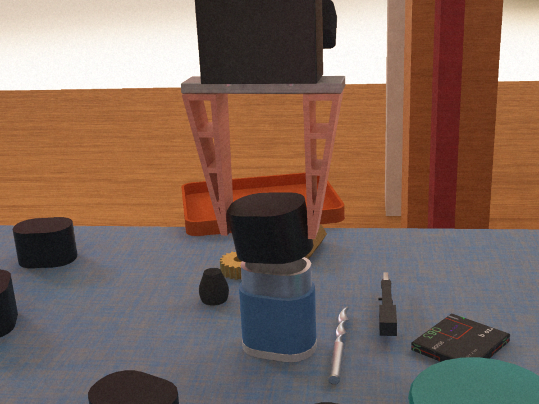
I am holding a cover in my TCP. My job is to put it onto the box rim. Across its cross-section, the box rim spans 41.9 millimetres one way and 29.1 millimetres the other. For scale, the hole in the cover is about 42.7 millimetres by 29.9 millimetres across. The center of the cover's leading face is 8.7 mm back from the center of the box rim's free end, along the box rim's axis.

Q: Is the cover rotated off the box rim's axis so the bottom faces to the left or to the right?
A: Right

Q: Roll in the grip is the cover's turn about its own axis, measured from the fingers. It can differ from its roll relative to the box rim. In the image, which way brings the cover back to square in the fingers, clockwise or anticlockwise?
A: anticlockwise

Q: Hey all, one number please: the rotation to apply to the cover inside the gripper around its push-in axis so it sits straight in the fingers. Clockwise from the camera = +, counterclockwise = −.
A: -12.5°

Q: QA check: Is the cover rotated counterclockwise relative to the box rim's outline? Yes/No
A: No

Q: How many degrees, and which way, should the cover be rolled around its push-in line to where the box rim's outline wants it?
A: 5.2° counterclockwise.

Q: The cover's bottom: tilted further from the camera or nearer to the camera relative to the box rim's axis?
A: Further

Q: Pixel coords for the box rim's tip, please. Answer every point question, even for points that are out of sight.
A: (275, 263)

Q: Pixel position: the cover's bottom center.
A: (275, 250)

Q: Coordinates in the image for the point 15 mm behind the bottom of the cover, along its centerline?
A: (270, 227)

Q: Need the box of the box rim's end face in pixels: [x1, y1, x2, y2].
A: [241, 252, 310, 275]

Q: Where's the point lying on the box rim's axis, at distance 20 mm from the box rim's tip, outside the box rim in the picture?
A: (274, 232)

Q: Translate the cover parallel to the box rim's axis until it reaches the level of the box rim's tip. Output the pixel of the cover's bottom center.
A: (275, 263)
